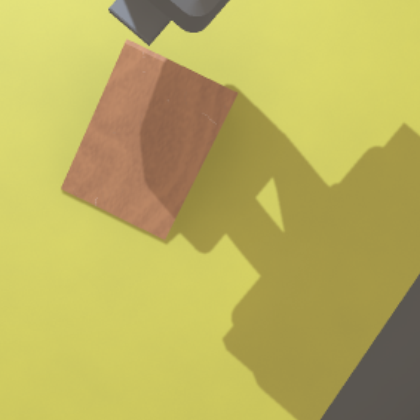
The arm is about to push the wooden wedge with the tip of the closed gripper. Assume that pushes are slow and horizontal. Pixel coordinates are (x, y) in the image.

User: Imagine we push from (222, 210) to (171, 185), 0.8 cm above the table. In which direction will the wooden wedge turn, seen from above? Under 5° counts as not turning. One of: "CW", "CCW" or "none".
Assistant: CW
